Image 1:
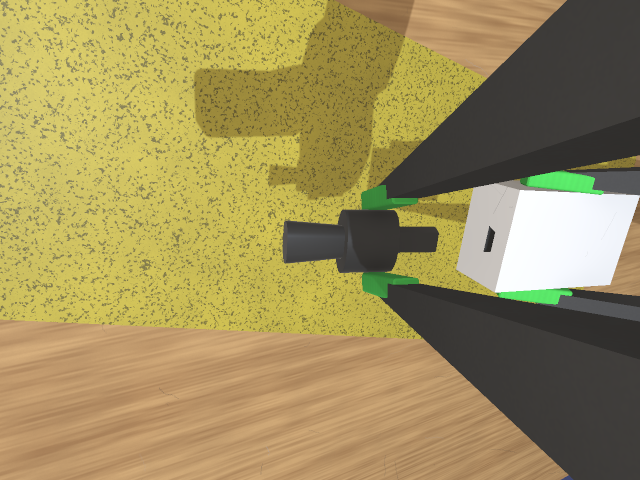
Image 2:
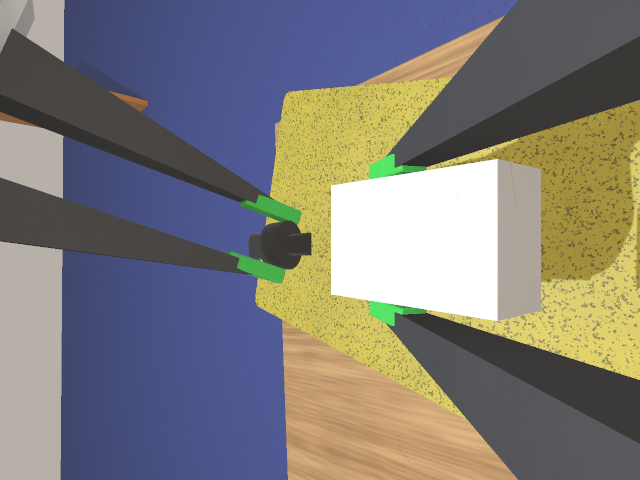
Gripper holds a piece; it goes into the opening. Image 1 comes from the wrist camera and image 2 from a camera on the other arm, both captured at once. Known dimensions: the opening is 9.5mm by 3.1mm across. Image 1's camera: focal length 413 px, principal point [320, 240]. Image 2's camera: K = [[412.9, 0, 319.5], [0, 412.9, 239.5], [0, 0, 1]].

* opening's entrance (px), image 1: [489, 240]
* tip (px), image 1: [435, 240]
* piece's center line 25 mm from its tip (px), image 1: [365, 241]
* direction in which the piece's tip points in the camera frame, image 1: [0.97, -0.01, 0.23]
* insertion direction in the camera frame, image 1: [0.94, -0.01, 0.35]
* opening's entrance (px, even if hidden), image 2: [348, 244]
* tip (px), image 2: [308, 243]
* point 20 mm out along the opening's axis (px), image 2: [313, 244]
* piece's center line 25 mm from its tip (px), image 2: [280, 245]
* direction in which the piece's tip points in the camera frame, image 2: [0.53, -0.04, -0.85]
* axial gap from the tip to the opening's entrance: 22.9 mm
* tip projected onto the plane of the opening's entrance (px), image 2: [348, 244]
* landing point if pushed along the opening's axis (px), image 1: [489, 240]

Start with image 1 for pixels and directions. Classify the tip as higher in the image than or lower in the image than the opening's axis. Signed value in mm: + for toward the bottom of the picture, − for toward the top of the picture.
-0.1

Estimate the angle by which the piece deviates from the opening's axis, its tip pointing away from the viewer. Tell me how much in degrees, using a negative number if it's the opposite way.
-7

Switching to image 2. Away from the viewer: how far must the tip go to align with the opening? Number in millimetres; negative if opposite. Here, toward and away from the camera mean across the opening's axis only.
0.1
